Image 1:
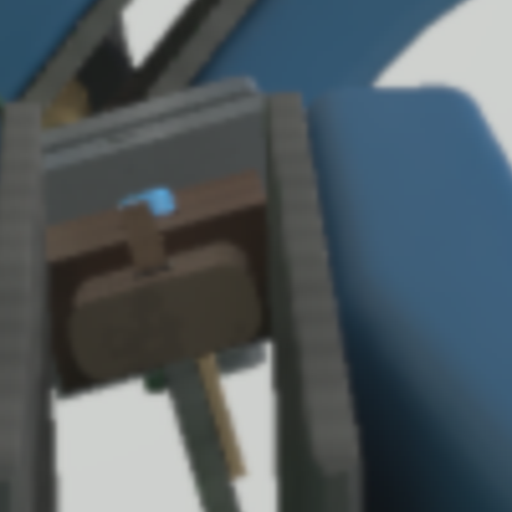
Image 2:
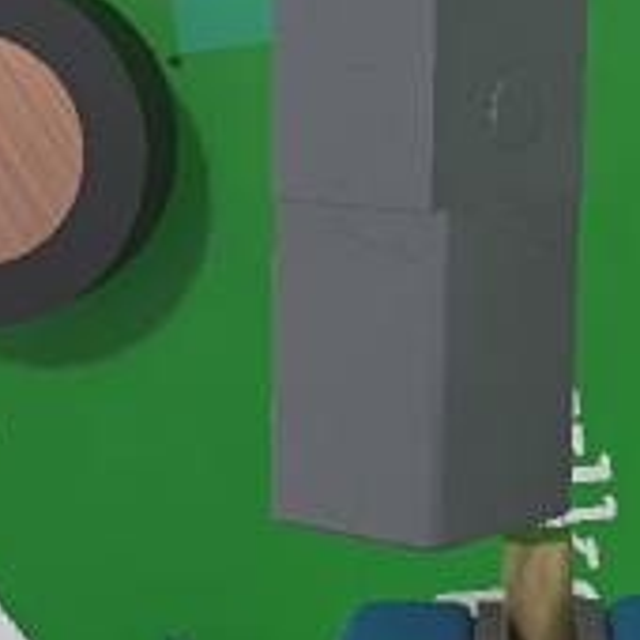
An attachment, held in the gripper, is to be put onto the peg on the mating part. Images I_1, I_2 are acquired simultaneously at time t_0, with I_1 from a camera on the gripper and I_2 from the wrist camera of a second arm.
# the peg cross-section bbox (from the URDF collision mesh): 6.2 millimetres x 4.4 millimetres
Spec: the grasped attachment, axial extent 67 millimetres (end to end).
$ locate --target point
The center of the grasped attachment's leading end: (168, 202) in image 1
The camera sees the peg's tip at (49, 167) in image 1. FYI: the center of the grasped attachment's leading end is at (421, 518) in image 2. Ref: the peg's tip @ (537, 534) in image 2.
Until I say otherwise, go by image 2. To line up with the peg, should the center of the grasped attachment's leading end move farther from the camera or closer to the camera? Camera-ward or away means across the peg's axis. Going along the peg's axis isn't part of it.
Farther
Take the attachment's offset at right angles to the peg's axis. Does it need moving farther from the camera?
Yes.
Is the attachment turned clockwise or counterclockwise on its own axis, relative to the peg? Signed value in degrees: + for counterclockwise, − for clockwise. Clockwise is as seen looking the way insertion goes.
-35
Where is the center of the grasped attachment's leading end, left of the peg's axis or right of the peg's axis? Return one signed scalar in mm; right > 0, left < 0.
-7.1
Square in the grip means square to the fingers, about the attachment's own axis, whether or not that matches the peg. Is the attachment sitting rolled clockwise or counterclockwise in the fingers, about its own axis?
Counterclockwise
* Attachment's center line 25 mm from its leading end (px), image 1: (167, 237)
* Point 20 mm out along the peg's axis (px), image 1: (49, 208)
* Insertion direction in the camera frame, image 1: [0.04, -0.01, 1.00]
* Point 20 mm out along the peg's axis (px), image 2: (526, 214)
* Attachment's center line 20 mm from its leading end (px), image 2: (428, 192)
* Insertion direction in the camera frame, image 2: [0.04, 0.99, 0.12]
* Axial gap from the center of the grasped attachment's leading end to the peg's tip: 1.8 mm
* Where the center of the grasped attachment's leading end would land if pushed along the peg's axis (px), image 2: (423, 548)
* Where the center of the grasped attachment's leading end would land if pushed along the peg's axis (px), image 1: (167, 198)
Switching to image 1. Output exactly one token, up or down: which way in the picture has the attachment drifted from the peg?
down
